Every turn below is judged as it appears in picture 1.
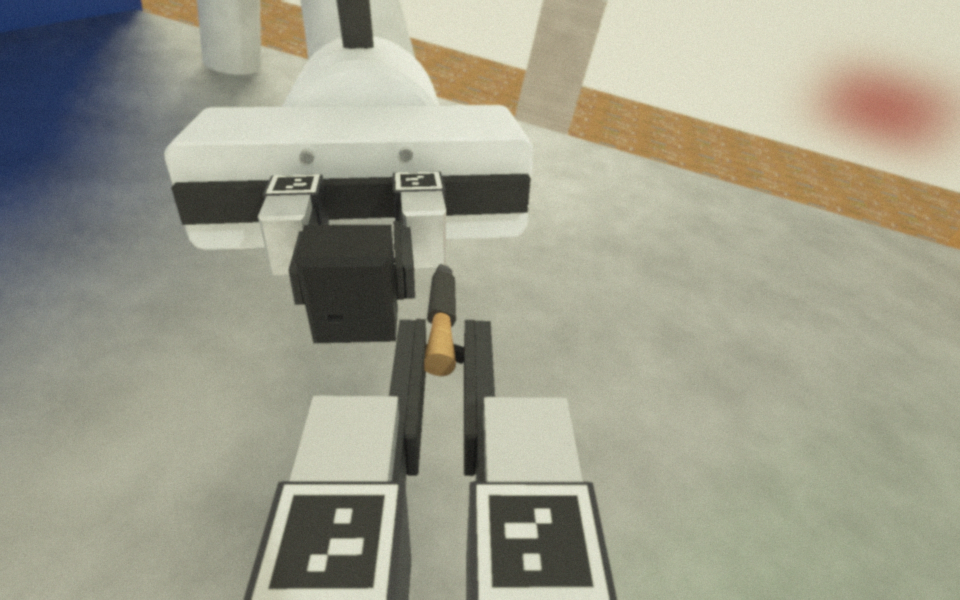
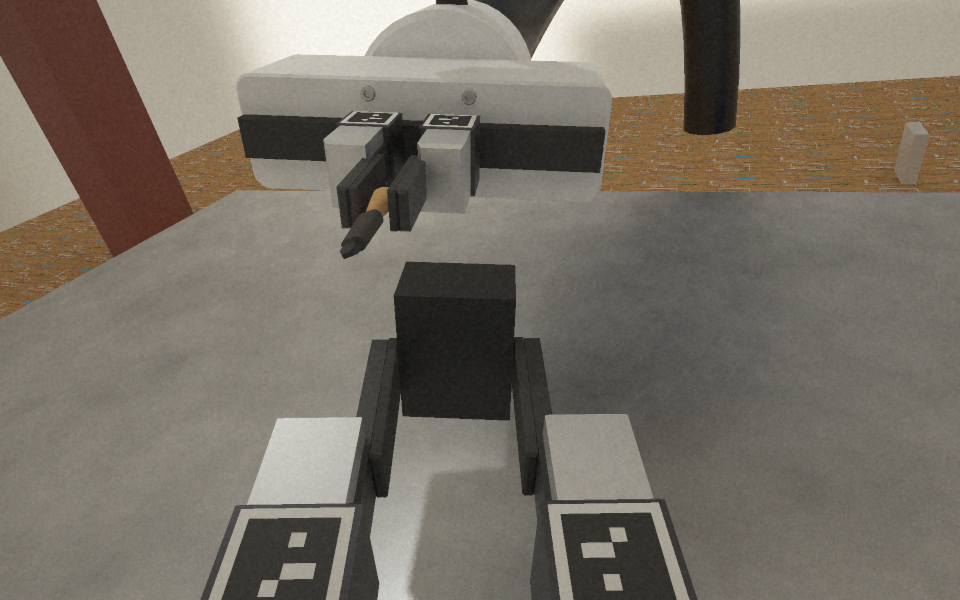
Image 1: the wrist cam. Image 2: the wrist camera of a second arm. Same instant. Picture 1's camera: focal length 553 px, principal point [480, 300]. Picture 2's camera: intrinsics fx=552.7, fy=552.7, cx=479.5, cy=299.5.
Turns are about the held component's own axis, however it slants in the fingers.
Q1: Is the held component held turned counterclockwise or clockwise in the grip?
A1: Clockwise
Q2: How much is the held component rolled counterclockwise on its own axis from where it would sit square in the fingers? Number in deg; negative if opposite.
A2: -23
